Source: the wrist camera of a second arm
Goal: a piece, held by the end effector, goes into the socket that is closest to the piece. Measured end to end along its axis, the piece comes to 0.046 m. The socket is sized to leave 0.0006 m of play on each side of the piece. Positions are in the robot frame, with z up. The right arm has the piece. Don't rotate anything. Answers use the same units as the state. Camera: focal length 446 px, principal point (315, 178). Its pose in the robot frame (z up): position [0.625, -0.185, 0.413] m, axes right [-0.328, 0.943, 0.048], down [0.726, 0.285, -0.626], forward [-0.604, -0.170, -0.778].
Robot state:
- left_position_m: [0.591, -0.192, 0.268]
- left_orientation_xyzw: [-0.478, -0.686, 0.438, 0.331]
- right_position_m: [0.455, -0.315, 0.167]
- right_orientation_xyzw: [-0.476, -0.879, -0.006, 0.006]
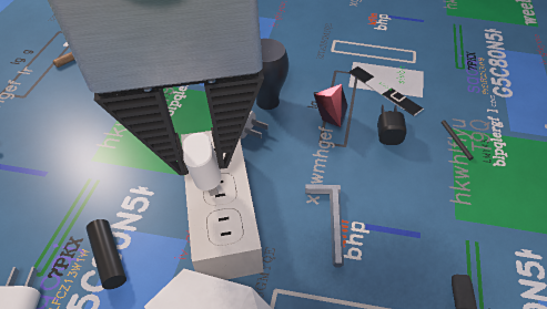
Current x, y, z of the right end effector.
[0.455, -0.315, 0.167]

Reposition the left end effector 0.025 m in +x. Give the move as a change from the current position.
[0.025, 0.000, 0.000]
